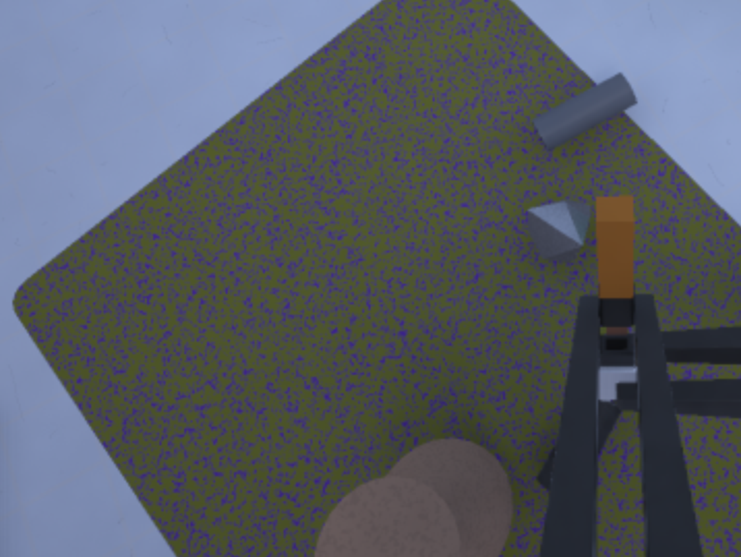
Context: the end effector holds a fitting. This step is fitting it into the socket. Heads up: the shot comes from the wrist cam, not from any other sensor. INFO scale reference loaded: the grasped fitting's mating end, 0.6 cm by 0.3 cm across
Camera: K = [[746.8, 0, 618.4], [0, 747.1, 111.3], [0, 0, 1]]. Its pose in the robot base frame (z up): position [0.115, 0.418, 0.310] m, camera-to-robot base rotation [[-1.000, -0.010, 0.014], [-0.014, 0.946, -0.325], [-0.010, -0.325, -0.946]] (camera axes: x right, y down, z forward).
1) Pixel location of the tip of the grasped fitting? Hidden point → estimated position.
(617, 329)

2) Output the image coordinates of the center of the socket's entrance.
(616, 343)

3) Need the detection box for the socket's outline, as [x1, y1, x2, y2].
[605, 338, 628, 349]

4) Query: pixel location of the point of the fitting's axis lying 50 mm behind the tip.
(614, 212)

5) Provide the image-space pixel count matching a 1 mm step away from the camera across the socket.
3.2

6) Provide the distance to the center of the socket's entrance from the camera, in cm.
21.8 cm

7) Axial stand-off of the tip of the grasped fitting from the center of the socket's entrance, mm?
5.5 mm

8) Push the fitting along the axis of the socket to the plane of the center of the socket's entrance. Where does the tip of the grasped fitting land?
(617, 339)

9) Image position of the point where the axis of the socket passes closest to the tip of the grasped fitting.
(616, 333)

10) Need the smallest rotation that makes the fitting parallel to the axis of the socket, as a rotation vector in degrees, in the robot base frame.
[0, 0, 0]

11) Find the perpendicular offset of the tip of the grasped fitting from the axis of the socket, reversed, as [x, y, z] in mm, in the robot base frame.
[0.1, 1.0, 0.6]

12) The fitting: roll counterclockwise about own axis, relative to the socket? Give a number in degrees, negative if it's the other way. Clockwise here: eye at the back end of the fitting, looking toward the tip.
0

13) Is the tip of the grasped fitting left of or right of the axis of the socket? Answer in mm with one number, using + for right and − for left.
0.1
